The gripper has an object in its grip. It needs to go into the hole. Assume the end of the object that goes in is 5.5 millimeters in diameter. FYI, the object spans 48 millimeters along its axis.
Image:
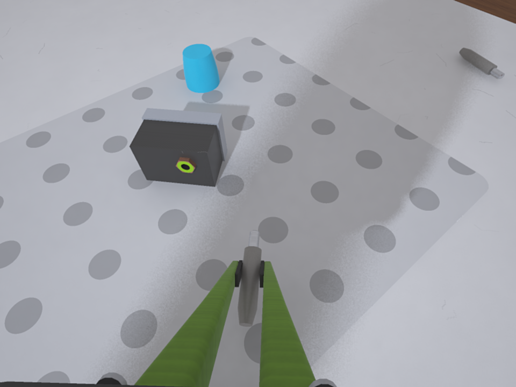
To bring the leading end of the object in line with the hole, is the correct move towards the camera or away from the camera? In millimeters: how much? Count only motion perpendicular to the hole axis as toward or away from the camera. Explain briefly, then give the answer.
Tip at [254, 231], hole at [185, 167]
Gap along the axis ≈ 40.4 mm
Pushed straight in, it lands at [264, 174]
Its miss has a component of 14.0 px towards the camera
Scale that way ≈ 0.98 px/mm
Offset = 14.0 / 0.98 = 14.3 mm
=> Away, 14.3 mm

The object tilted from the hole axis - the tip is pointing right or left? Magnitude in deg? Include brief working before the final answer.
Tip at [254, 231]
30 mm back along its center line: [249, 285]
If it were straight, that would be at [245, 286]
The difference has a component of 3.5 px right
At about 2.04 px/mm, that's 3.5 / 2.04 = 1.7 mm
Its rear end leans asin(1.7 / 30) = 3° that way, so its tip points left
=> Left, 3 degrees
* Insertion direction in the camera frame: [0.15, -0.80, 0.58]
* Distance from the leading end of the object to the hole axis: 50.9 mm
